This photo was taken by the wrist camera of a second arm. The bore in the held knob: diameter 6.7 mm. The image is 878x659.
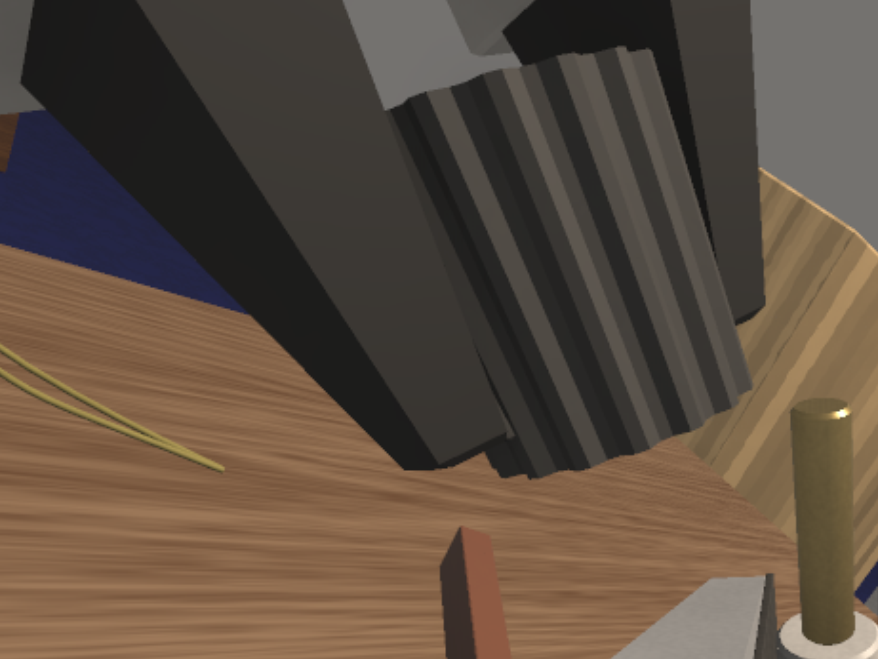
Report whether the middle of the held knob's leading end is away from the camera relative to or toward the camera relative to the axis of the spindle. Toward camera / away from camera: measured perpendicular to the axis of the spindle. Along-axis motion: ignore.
Toward
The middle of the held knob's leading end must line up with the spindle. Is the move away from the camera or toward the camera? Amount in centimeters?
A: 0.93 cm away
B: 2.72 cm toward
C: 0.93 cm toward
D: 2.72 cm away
A
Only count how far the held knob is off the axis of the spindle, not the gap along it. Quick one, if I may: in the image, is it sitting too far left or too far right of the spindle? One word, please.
left
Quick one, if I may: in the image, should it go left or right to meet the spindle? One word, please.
right
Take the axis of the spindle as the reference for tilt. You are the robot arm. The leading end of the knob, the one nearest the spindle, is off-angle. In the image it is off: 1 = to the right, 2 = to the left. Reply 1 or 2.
1
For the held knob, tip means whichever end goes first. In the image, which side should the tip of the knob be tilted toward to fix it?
Left
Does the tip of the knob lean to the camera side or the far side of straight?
It leans to the camera side, by 3°.
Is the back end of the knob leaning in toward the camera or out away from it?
away
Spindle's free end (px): (820, 405)
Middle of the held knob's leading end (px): (624, 420)
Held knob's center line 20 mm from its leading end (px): (521, 163)
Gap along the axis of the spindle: 0.28 cm
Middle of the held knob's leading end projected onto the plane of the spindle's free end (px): (630, 451)
